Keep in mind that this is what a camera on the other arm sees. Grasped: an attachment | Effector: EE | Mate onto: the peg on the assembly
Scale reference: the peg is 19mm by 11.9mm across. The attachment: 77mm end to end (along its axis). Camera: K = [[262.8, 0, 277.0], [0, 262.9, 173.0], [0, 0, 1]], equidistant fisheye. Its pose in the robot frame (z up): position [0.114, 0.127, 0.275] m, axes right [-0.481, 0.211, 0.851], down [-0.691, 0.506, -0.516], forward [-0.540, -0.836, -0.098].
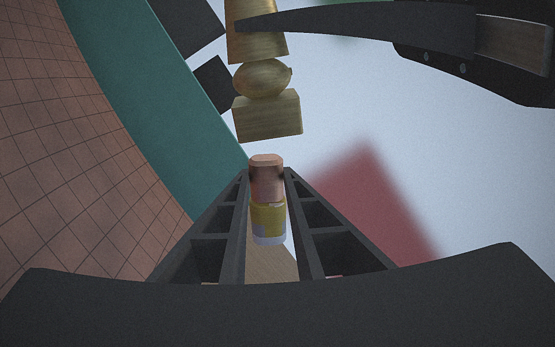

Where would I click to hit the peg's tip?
[265, 157]
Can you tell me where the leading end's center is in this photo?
[270, 130]
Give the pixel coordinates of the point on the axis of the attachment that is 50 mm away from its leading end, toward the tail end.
[253, 26]
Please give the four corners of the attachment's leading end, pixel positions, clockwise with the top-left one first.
[241, 127], [297, 118], [304, 134], [238, 144]
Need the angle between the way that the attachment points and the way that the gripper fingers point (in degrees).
93°
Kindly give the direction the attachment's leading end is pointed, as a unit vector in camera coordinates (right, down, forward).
[0.14, 0.86, 0.50]
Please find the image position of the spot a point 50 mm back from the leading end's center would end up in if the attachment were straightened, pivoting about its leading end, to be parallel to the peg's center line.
[266, 25]
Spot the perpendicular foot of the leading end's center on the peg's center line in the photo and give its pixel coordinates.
[263, 127]
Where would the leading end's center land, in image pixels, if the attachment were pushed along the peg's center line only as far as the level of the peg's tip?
[271, 160]
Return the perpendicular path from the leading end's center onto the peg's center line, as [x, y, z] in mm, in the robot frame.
[1.1, -4.5, -2.0]
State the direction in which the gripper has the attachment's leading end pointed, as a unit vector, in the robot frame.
[-0.93, 0.05, -0.37]
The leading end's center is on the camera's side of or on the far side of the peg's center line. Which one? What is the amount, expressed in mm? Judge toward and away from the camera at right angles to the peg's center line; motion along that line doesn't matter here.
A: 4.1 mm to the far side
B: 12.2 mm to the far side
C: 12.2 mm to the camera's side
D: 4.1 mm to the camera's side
D
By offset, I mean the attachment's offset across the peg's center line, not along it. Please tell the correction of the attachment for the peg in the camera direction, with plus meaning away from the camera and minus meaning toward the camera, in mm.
+4.1 mm
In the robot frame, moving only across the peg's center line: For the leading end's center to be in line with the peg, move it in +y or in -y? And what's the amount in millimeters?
-y, 4.5 mm
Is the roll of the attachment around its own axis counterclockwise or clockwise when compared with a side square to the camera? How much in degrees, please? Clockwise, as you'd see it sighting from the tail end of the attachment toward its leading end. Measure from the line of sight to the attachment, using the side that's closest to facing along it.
clockwise, 1°
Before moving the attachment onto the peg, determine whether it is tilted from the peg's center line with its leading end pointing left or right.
right
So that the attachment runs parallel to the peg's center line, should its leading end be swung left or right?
left
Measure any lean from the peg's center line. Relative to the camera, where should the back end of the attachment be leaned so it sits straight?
Toward the camera
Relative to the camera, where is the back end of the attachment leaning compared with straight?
Away from the camera
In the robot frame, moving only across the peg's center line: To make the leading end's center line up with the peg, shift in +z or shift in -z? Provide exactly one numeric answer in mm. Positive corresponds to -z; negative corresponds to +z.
2.0
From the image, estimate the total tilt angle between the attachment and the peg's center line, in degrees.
7°
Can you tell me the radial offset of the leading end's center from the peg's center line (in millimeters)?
5.1 mm
